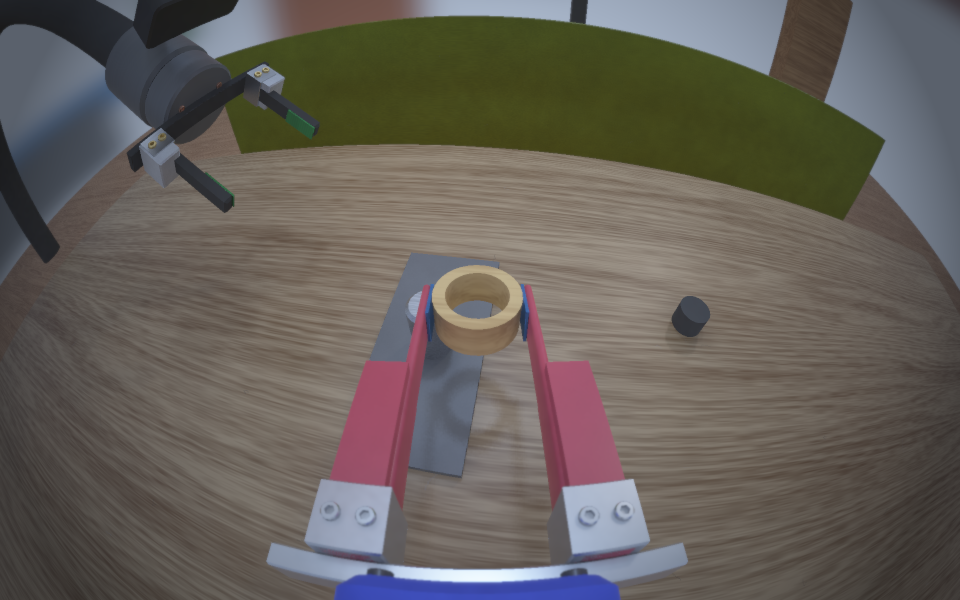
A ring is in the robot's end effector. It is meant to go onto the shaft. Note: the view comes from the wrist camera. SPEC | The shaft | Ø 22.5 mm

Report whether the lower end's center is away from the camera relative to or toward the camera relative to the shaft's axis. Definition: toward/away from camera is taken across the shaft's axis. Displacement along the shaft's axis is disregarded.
toward
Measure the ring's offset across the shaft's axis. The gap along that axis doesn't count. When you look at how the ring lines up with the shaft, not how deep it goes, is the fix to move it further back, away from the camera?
Yes
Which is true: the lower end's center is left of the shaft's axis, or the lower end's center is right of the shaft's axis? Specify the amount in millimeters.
22.2 mm right
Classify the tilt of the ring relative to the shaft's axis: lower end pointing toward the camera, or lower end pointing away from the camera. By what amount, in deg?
5 degrees toward
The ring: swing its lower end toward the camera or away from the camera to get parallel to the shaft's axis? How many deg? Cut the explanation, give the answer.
5 degrees away
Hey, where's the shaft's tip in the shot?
[426, 304]
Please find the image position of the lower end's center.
[477, 322]
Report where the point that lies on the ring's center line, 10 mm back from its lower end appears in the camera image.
[477, 306]
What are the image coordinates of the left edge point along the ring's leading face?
[435, 325]
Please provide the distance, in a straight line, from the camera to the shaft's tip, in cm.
17.7 cm
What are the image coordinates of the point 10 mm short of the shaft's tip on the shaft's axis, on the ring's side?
[424, 290]
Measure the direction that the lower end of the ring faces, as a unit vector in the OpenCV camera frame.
[-0.01, 0.72, 0.70]
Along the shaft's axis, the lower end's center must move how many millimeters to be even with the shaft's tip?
10.2 mm
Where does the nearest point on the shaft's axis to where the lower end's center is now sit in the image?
[424, 290]
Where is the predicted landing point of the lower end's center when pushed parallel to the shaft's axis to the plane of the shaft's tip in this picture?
[477, 335]
